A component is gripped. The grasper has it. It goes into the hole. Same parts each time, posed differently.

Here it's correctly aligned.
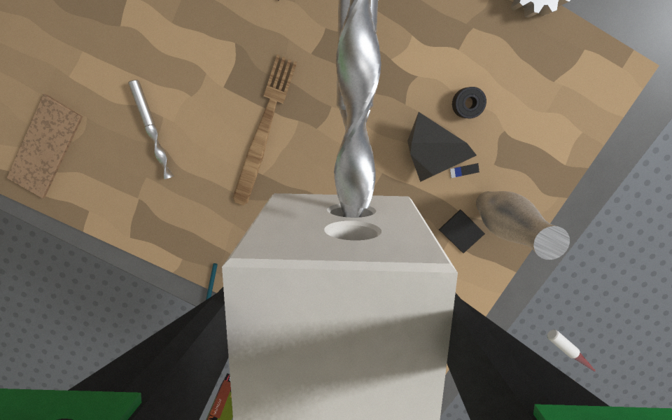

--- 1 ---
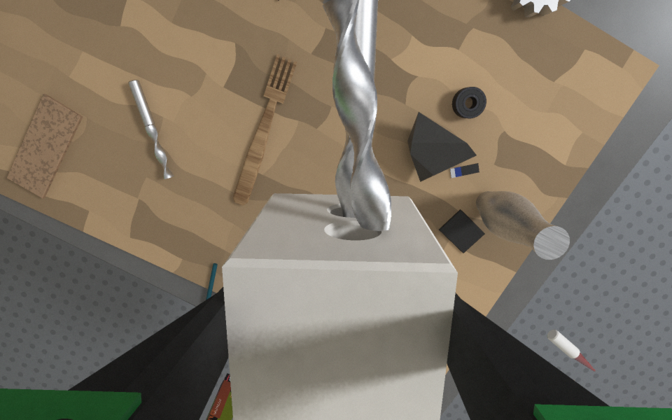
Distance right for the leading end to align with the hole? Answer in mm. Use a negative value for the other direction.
-5
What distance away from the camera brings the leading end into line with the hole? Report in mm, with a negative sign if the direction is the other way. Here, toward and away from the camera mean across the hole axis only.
0
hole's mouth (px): (352, 229)
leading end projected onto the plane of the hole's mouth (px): (374, 230)

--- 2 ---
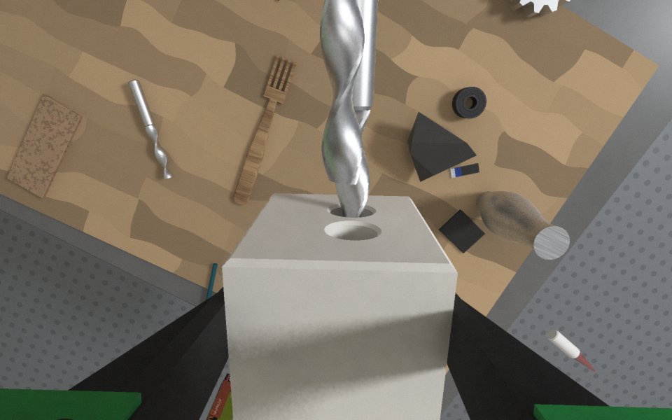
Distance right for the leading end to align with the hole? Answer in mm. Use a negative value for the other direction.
3
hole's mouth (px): (352, 229)
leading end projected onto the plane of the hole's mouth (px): (341, 229)

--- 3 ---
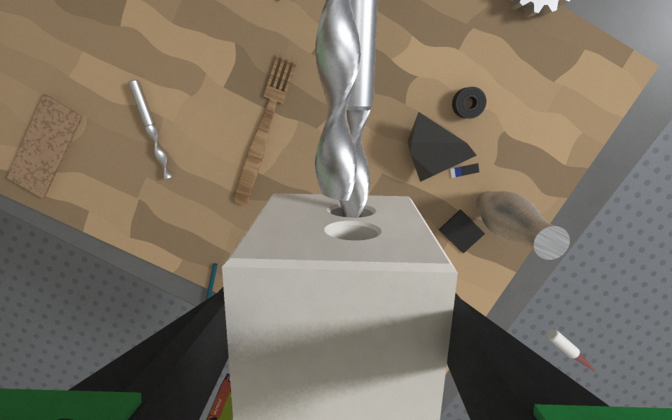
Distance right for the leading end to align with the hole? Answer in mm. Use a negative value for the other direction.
4
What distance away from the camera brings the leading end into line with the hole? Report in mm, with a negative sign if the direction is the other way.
0
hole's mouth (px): (352, 229)
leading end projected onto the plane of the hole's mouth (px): (334, 230)

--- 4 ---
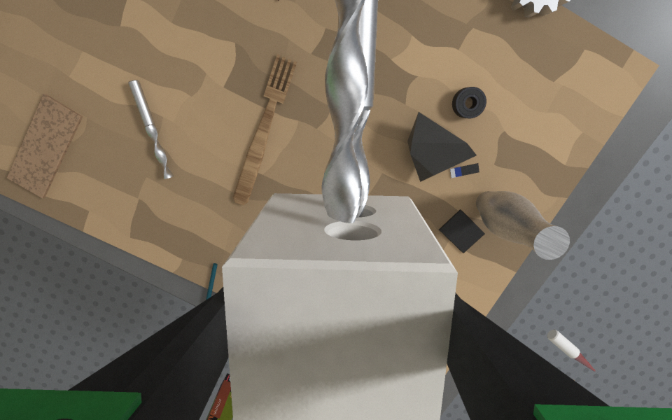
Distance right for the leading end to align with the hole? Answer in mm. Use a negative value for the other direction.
3
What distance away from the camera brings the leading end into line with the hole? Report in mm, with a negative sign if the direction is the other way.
-2
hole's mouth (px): (352, 229)
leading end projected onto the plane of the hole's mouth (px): (340, 227)

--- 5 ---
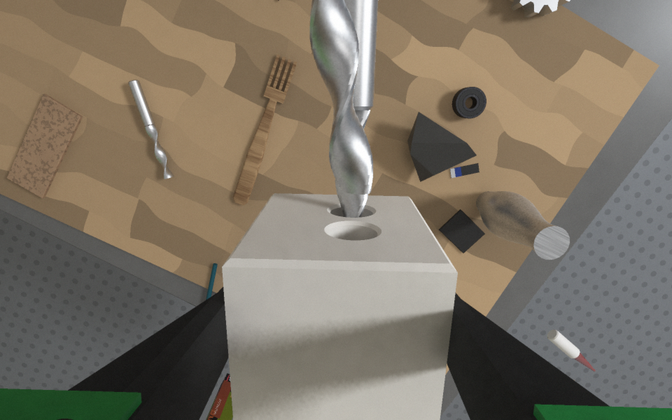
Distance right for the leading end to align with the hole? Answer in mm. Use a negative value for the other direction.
0
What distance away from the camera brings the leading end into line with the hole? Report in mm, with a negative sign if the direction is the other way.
2
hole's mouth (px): (352, 229)
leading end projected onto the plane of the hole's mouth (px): (353, 232)

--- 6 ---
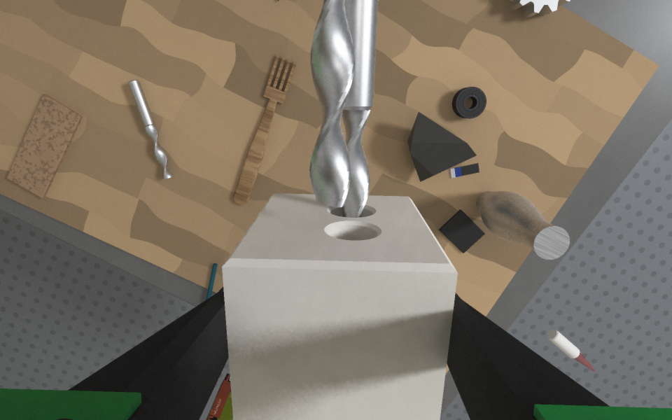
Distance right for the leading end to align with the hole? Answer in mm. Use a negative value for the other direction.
6
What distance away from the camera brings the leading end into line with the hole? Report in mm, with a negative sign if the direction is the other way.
-1
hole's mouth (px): (352, 229)
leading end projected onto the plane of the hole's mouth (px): (329, 228)
